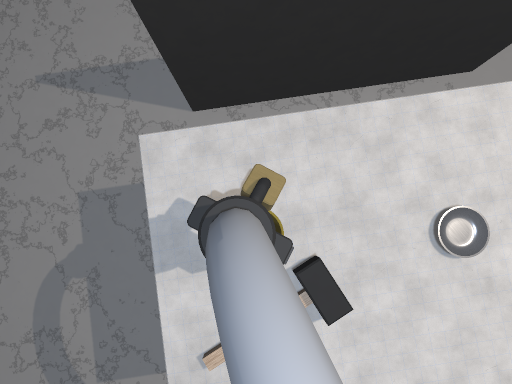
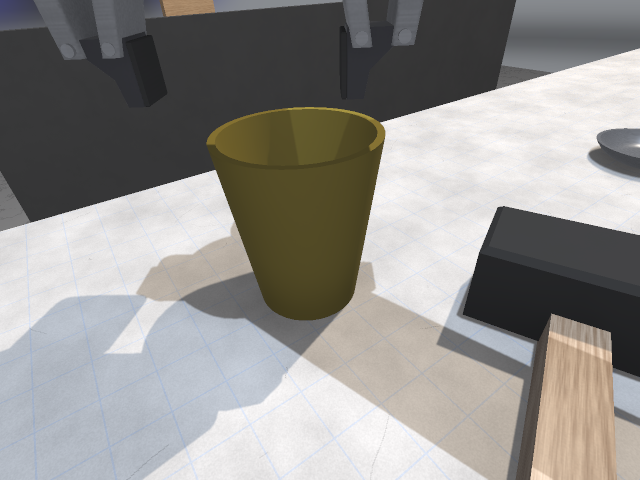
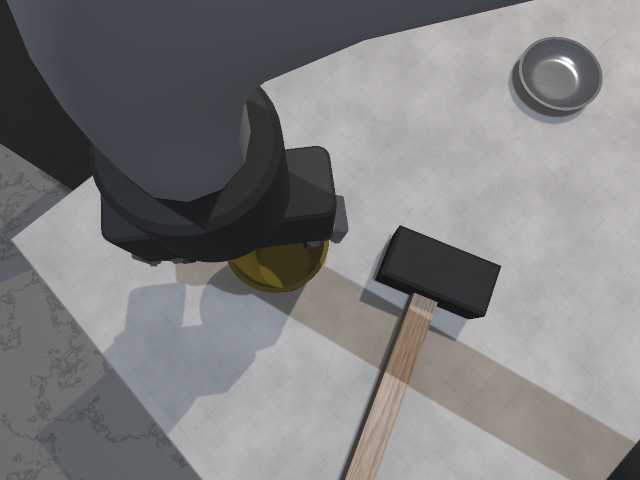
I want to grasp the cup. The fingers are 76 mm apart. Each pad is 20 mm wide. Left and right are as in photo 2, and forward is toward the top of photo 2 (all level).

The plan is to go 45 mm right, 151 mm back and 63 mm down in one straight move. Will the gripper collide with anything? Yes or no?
No
